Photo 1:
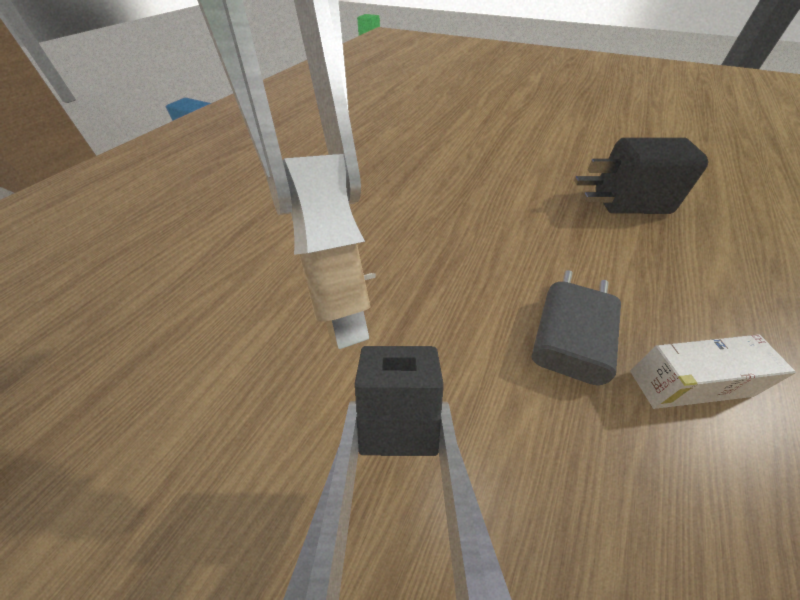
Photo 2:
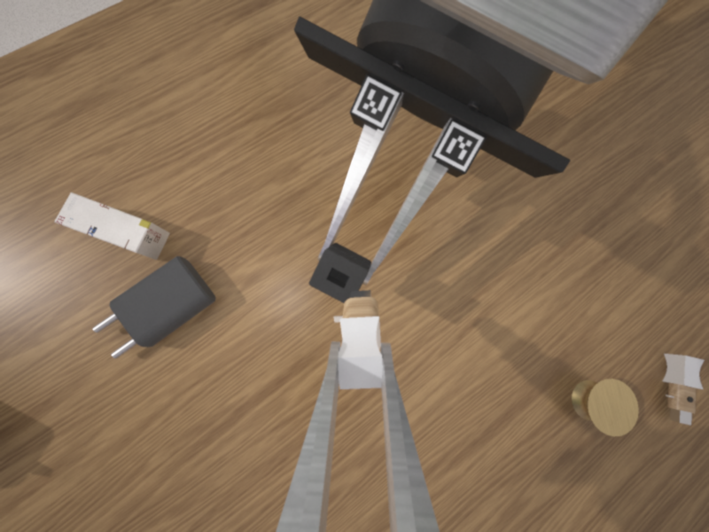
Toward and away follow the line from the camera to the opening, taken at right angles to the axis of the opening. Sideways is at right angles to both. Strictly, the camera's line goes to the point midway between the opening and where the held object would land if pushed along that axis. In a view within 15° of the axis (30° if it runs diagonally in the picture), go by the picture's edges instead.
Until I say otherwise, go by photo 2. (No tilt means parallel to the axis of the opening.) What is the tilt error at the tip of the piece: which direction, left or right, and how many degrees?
Left, 11°
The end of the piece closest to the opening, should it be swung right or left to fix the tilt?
It should be swung right.
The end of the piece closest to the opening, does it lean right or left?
It leans left.
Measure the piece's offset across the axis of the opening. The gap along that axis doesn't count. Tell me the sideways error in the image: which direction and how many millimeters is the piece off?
Right, 13.1 mm
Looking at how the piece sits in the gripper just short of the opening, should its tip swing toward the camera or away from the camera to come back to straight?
Its tip should swing 12° away from the camera.
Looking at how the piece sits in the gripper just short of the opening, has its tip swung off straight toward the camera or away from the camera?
Its tip has swung 12° toward the camera.
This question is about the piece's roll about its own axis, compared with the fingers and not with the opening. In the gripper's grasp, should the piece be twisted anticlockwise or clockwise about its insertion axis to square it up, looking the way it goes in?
Clockwise
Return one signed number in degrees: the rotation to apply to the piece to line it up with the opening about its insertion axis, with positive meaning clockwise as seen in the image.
31
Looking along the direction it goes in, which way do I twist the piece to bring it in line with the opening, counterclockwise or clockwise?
Twist it 31° clockwise.
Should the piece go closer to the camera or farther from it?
Closer
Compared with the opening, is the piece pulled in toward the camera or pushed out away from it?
Pushed out
